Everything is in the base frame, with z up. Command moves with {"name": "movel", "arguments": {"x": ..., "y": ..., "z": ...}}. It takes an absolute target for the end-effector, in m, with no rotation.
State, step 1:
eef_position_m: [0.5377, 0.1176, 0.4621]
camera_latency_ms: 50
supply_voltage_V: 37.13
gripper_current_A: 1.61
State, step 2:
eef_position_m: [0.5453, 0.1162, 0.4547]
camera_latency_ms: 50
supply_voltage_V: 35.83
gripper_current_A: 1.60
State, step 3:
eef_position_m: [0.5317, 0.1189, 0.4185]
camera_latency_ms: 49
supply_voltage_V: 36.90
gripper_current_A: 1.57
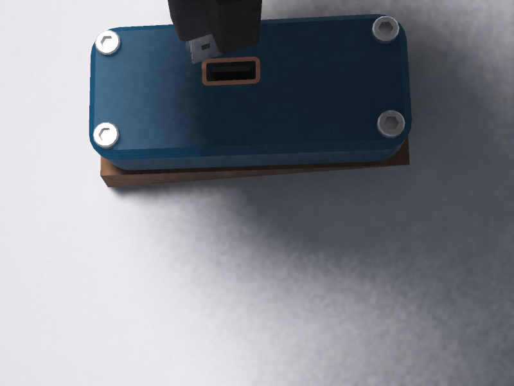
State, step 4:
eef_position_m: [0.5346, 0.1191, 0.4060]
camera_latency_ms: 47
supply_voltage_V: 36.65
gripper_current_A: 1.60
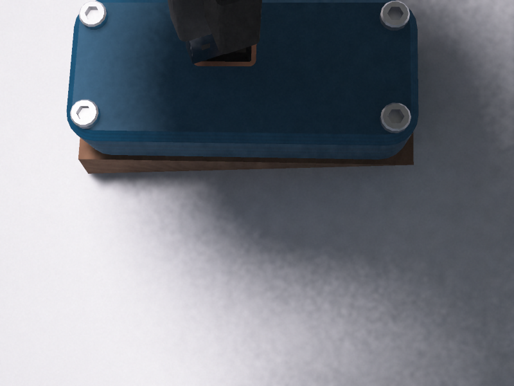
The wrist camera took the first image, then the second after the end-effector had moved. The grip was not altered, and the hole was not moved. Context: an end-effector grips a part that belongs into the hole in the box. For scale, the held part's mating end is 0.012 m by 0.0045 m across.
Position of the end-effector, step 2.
[0.5453, 0.1162, 0.4547]
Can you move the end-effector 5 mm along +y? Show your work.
Now at [0.5346, 0.1191, 0.4060]
Move by [0.0000, 0.0050, 0.0000]
x: 0.5346 + 0.0000 = 0.5346
y: 0.1191 + 0.0050 = 0.1241
z: 0.4060 + 0.0000 = 0.4060
=> {"name": "movel", "arguments": {"x": 0.5346, "y": 0.1241, "z": 0.4060}}
